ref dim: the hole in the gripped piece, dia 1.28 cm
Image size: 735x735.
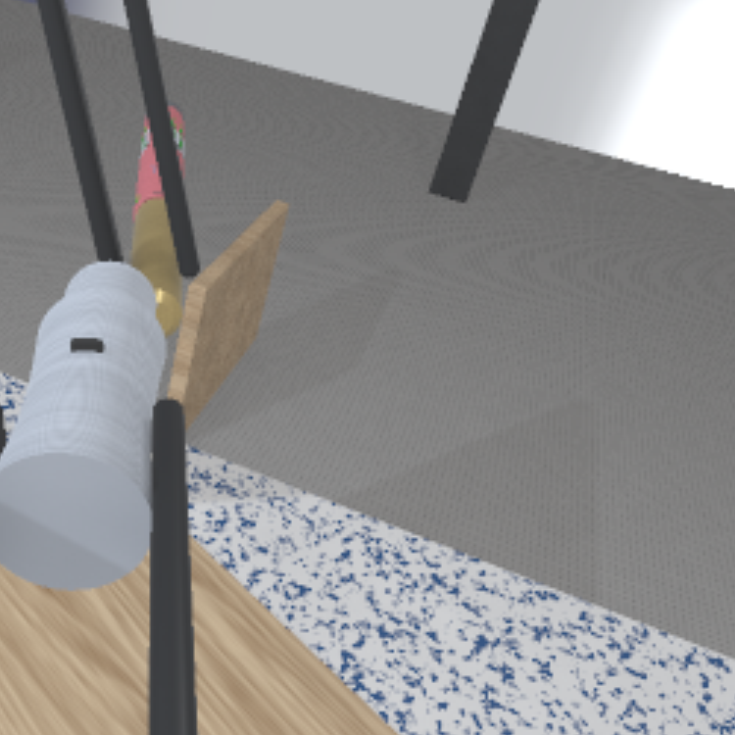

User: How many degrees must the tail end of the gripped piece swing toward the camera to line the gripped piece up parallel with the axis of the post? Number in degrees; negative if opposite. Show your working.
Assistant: If it were straight, the gripped piece would be seen about 28° from end-on
It's seen about 26° from end-on
Its tail end leans 28 - 26 = 2° toward the camera, so its leading end points away from the camera
So: -2
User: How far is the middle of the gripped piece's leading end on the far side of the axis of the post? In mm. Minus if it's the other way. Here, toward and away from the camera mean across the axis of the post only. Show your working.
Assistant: Leading end at (110, 303), post at (152, 319)
Gap along the axis ≈ 12.1 mm
Pushed straight on, it lands at (115, 274)
Its miss has a component of 40.9 px toward the camera
Scale that way ≈ 4.45 px/mm
Offset = 40.9 / 4.45 = 9.2 mm
So: -9.2
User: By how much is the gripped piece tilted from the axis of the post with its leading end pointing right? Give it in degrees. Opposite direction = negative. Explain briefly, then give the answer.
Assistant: Leading end at (110, 303)
50 mm back along its center line: (78, 462)
If it were straight, that would be at (85, 474)
The difference has a component of 8.7 px left
At about 7.36 px/mm, that's 8.7 / 7.36 = 1.2 mm
Its tail end leans asin(1.2 / 50) = 1° that way, so its leading end points right
So: 1
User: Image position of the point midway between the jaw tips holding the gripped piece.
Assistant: (79, 430)
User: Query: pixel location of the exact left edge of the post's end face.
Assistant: (132, 317)
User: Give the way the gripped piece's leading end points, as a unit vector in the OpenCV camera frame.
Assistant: [0.03, -0.50, 0.86]
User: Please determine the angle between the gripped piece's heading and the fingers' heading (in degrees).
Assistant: 3°
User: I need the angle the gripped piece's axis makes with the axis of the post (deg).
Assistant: 3°
